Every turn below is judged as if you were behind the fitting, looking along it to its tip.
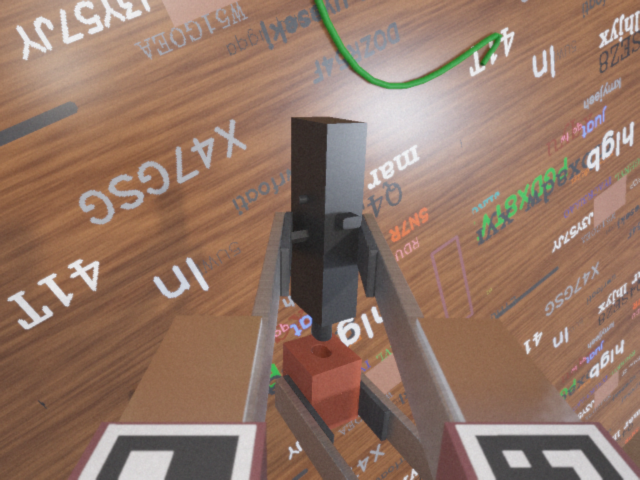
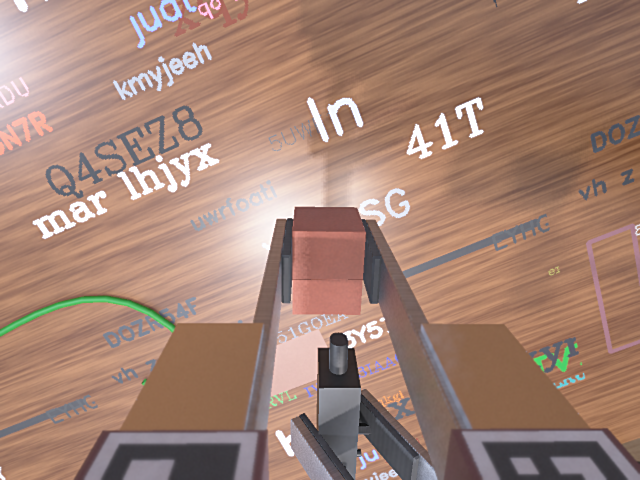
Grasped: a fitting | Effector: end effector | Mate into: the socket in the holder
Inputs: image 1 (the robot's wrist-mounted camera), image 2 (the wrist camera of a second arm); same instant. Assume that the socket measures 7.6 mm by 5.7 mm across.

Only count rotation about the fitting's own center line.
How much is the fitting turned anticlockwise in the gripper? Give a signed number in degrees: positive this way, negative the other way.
29
